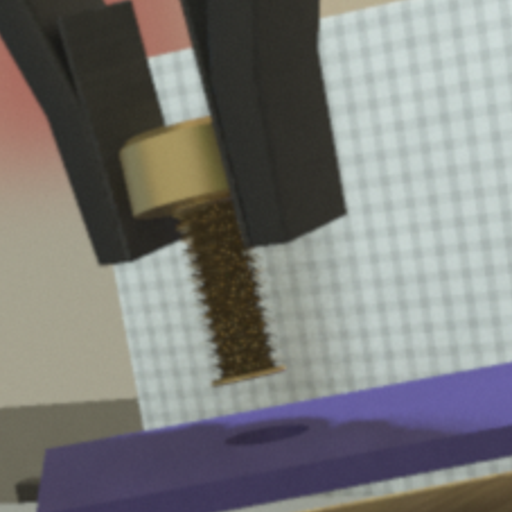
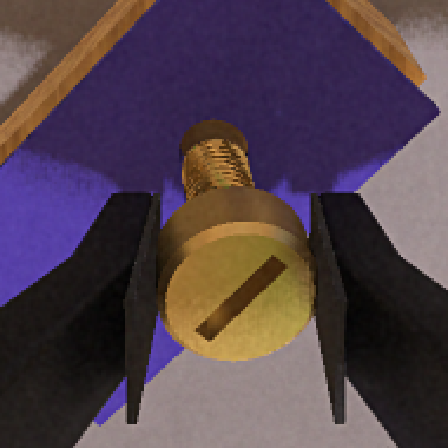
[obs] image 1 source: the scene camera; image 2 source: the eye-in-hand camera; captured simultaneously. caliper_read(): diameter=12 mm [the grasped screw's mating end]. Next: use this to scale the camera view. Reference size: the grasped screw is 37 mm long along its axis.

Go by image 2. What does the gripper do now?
Swing the grasped screw's rear end 7° left and 3° towards the camera, pivoting on its tip. Move the grasped screw 1 mm away from the camera. Then guide it straight in.
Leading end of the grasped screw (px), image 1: [249, 379]
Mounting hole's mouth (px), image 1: [266, 434]
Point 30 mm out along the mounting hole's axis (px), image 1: [232, 235]
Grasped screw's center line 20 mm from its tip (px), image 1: [219, 246]
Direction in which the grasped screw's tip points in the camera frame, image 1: [0.22, 0.97, 0.10]
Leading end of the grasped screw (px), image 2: [214, 167]
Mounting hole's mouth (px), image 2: [213, 152]
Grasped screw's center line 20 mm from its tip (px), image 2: [227, 229]
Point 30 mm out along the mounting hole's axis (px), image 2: [208, 233]
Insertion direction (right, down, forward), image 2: [0.00, -0.29, 0.96]
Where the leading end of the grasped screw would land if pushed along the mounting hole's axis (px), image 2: [215, 146]
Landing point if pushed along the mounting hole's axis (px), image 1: [259, 436]
